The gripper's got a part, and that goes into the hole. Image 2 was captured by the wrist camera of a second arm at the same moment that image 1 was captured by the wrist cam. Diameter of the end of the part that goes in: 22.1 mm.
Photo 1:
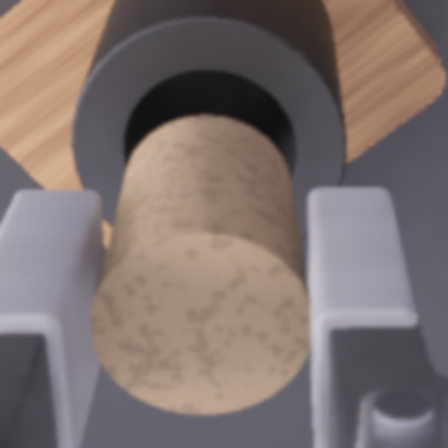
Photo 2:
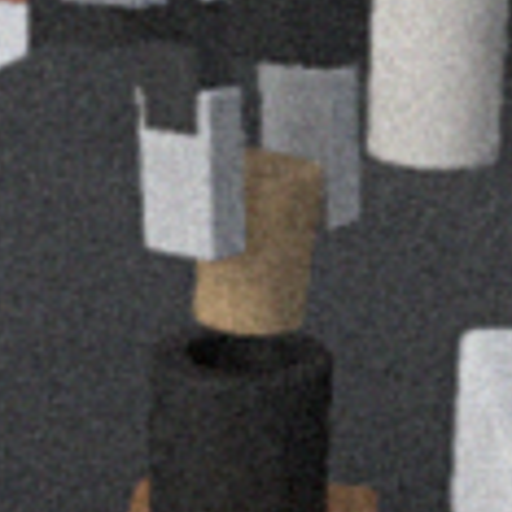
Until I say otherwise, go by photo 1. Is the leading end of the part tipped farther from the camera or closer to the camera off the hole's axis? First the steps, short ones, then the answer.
Leading end at [208, 190]
30 mm back along its center line: [203, 327]
If it were straight, that would be at [195, 316]
The difference has a component of 10.8 px farther from the camera
At about 8.0 px/mm, that's 10.8 / 8.0 = 1.4 mm
Its tail end leans asin(1.4 / 30) = 3° that way, so its leading end points closer to the camera
Answer: closer
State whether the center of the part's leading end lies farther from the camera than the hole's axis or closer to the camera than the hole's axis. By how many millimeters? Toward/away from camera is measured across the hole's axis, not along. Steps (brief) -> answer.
Photo 1: leading end at [208, 190], hole at [210, 150]
Photo 2: leading end at [249, 315], hole at [241, 352]
Let g be the gap along the axis, d the offset away from photo 1's camera, and s the offset to the right in photo 1
s ≈ 0.3 mm
In photo 1 it looks 5.0 mm out along the axis: 0.41 g + 0.91 d = 5.0
In photo 2 it looks 7.3 mm out along the axis: 0.94 g - 0.26 d + 0.22 s = 7.3
Solving: g = 8.2 mm, d = 1.8 mm
Answer: 1.8 mm farther
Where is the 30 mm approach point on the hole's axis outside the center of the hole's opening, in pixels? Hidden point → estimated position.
[198, 263]
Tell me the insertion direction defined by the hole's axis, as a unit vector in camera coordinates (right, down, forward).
[-0.09, -0.50, 0.86]
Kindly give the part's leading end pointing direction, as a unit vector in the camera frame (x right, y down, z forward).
[-0.12, -0.54, 0.83]
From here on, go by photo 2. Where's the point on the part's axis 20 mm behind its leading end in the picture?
[256, 216]
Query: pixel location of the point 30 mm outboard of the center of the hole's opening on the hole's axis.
[244, 204]
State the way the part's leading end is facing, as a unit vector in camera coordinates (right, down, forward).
[-0.10, 0.91, 0.39]
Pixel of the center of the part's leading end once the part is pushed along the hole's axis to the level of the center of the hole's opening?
[248, 355]
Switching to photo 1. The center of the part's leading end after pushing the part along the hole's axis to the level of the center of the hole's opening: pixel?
[211, 163]
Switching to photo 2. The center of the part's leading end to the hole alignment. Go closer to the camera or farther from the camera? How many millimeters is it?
1.2 mm farther
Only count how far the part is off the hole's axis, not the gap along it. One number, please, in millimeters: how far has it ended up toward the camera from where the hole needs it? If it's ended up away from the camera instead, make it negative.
+1.2 mm
